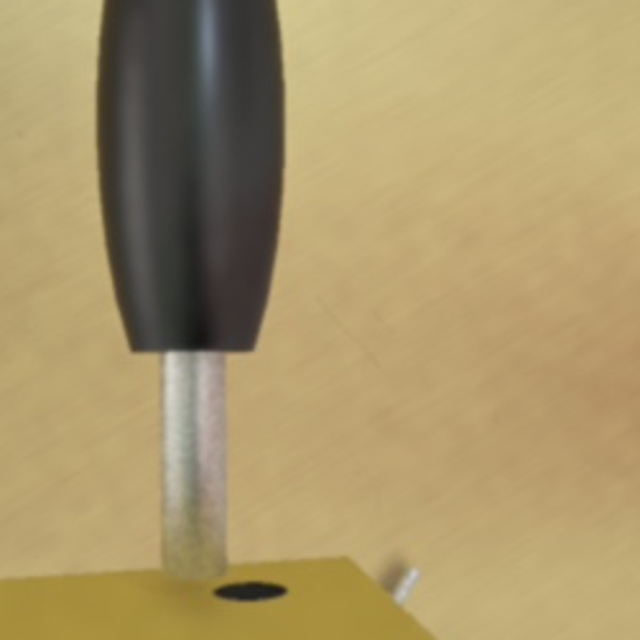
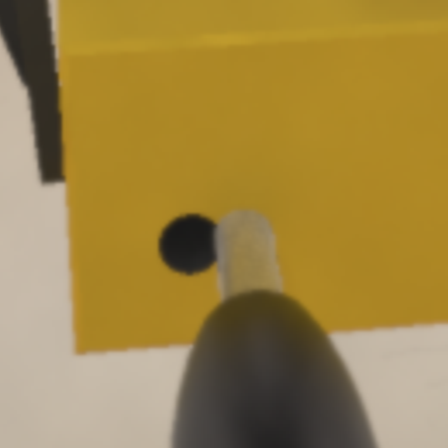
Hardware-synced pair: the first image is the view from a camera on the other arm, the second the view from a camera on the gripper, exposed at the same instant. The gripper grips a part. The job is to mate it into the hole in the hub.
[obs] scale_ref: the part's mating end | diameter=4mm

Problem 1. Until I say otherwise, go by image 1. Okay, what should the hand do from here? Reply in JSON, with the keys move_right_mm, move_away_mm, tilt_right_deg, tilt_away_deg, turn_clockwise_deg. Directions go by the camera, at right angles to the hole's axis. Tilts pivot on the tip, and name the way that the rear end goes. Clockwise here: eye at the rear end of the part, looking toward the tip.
{"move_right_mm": 3.3, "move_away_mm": 1.7, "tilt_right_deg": -2, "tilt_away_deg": -4, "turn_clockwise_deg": 0}
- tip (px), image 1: (194, 573)
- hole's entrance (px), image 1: (250, 591)
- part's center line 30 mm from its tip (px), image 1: (190, 72)
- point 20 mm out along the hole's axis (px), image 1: (235, 262)
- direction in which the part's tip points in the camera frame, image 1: [0.01, 1.00, -0.03]
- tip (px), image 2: (243, 234)
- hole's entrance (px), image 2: (191, 244)
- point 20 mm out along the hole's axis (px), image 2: (219, 400)
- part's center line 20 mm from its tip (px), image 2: (267, 413)
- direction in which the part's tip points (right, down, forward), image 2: [-0.07, -0.26, 0.96]
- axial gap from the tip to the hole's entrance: 2 mm
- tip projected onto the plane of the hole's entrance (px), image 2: (240, 224)
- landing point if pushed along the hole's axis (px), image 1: (195, 600)
